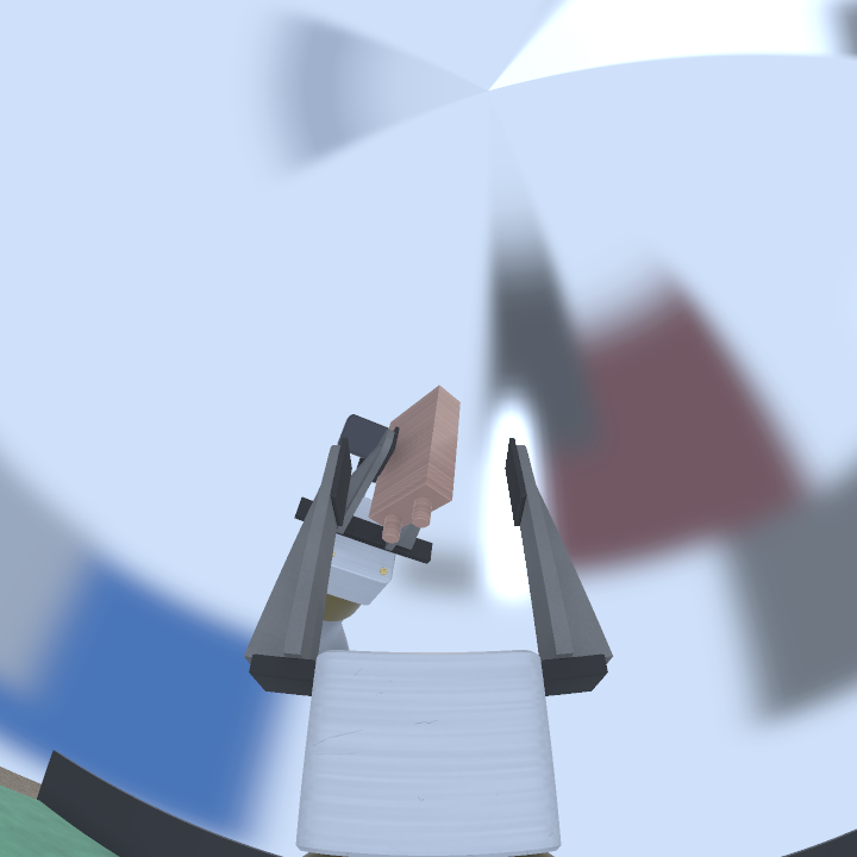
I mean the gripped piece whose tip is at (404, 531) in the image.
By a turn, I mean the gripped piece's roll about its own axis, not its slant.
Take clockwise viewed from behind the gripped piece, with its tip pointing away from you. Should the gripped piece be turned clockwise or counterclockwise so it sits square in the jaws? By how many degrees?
clockwise, 19°
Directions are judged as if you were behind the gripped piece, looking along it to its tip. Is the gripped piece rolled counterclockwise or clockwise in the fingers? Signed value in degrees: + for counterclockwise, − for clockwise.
19
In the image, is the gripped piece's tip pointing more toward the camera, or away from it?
toward
